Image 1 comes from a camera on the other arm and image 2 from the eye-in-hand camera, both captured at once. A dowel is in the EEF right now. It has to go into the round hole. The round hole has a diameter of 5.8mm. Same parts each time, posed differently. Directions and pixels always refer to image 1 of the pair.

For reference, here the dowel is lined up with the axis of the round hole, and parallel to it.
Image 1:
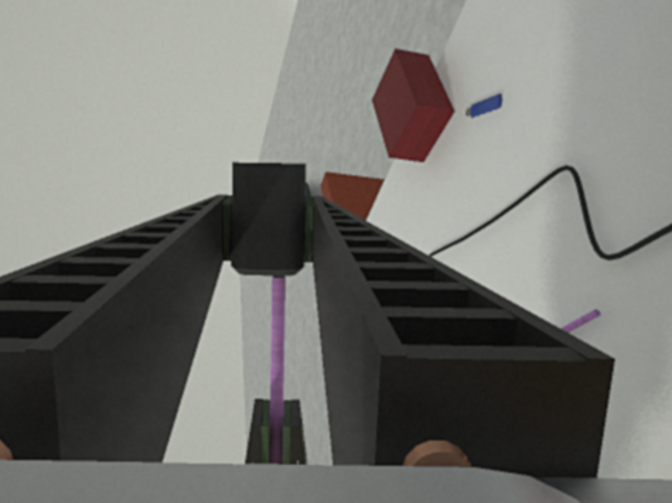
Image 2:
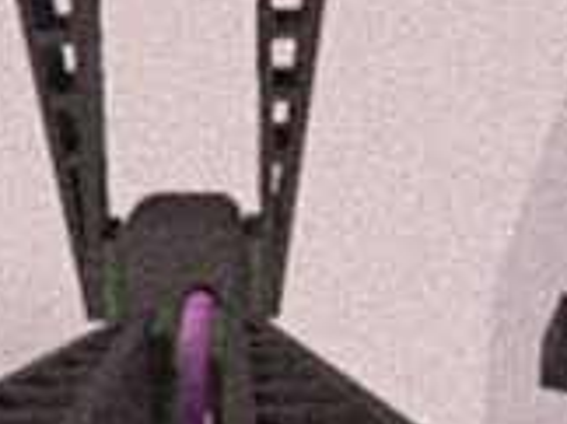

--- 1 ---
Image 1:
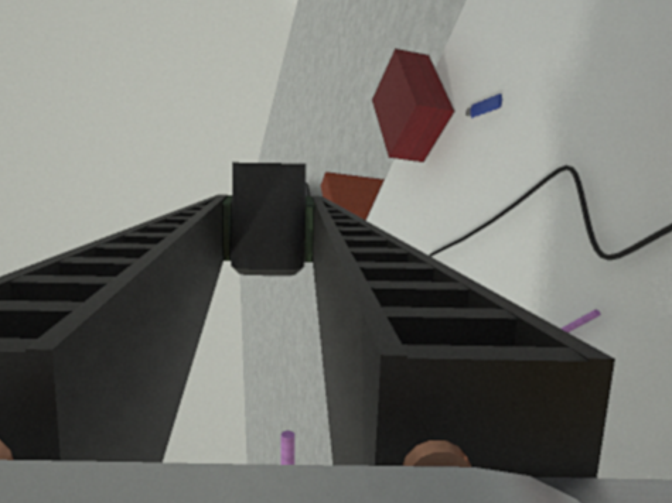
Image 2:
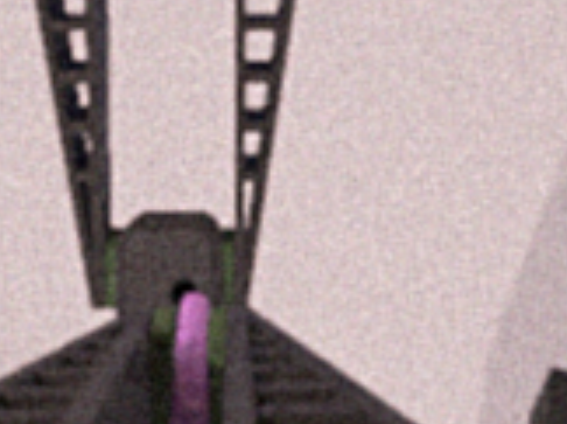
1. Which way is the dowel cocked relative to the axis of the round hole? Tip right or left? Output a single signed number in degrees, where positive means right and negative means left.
-1

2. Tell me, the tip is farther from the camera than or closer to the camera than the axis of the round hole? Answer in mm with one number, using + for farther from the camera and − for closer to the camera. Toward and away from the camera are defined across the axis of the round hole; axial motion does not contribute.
-4.6

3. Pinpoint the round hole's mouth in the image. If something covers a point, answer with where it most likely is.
[279, 267]

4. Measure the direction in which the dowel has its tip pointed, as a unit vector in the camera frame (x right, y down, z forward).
[0.00, -1.00, -0.10]

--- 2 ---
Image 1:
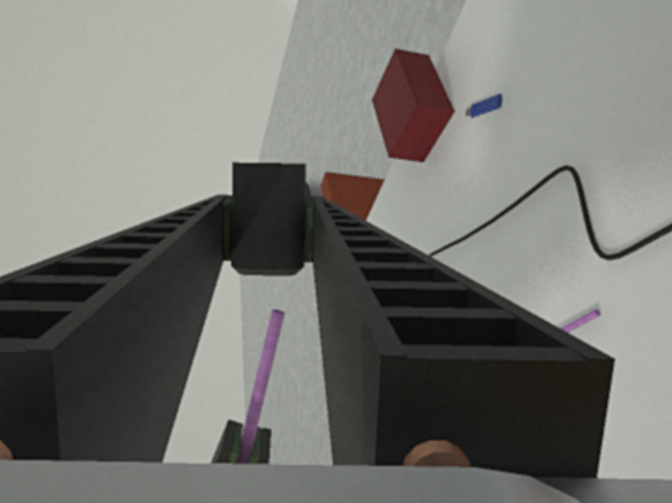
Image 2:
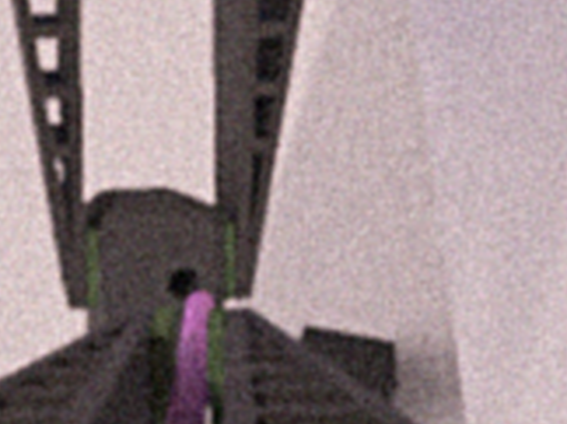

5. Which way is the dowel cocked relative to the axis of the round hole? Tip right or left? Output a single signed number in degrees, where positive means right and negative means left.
12

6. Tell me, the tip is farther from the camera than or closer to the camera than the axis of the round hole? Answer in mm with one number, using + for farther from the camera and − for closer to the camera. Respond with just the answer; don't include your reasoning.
1.3

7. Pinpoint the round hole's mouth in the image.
[279, 267]

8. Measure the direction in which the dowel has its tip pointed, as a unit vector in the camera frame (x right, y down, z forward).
[0.23, -0.97, -0.07]
